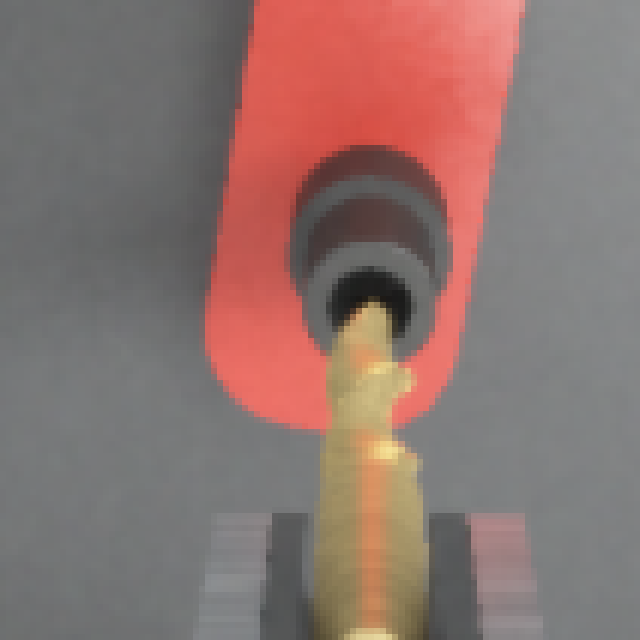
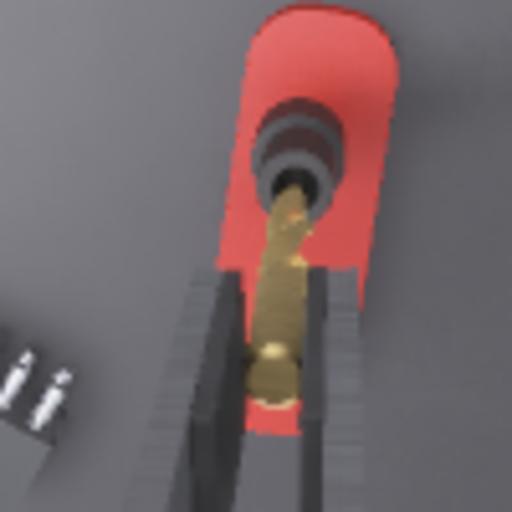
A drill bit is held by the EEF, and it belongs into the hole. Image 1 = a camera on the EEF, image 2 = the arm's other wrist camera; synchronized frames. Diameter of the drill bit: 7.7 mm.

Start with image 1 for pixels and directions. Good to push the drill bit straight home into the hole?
Yes. It's lined up and straight, so guide it straight in.
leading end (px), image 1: [369, 343]
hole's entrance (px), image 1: [369, 307]
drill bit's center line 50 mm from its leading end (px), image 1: [369, 575]
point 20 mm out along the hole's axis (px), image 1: [369, 376]
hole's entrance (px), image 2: [295, 189]
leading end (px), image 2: [293, 208]
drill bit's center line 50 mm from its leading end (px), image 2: [280, 324]
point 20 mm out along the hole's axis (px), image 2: [291, 226]
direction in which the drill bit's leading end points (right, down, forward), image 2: [0.03, -0.18, 0.98]
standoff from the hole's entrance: 10.7 mm
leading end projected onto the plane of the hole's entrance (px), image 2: [295, 189]
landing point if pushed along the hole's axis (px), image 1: [369, 307]
